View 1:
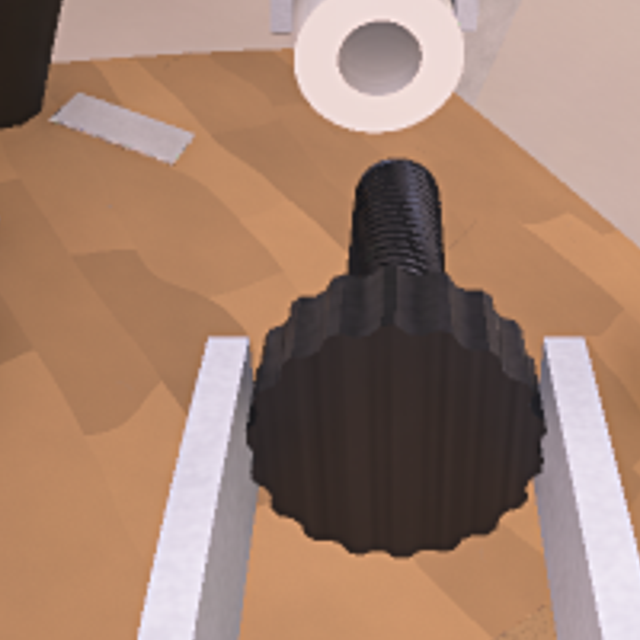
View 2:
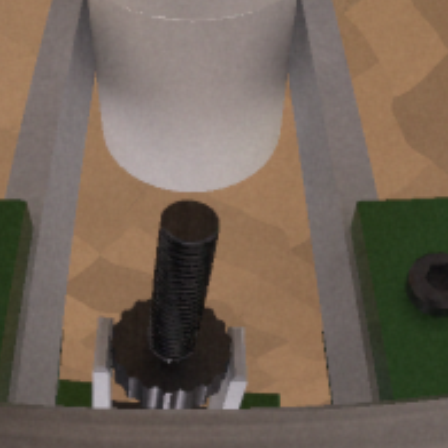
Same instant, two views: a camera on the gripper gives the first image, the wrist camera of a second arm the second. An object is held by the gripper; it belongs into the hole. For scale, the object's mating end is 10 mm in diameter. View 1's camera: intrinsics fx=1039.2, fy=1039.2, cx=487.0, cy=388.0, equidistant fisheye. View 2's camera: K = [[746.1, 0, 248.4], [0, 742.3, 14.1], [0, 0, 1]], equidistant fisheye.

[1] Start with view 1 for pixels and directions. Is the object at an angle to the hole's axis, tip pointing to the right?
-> yes

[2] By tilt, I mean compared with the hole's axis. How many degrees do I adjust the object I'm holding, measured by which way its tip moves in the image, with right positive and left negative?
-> -5°

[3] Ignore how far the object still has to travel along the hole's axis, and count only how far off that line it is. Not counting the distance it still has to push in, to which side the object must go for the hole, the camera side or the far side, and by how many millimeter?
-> To the camera side, 4 mm.

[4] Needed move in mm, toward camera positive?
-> 4 mm

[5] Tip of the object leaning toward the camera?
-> No

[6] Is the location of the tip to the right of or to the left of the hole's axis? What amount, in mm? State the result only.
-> left, 1 mm

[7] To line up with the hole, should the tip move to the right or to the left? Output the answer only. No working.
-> right

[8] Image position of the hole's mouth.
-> (379, 58)

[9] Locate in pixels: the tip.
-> (397, 194)

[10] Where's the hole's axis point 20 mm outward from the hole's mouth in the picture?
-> (393, 130)

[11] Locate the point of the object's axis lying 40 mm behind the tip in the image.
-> (395, 409)

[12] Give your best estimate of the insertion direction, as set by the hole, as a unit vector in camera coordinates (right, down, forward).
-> [-0.17, -0.69, 0.71]

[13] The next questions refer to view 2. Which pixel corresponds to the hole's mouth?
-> (191, 122)

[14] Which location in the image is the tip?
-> (190, 220)

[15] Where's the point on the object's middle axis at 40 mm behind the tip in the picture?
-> (170, 349)

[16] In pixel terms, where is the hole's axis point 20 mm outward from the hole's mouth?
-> (191, 211)

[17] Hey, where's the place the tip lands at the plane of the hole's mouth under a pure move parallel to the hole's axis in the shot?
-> (190, 100)

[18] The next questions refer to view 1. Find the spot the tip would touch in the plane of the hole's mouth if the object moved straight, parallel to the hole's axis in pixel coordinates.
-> (377, 84)
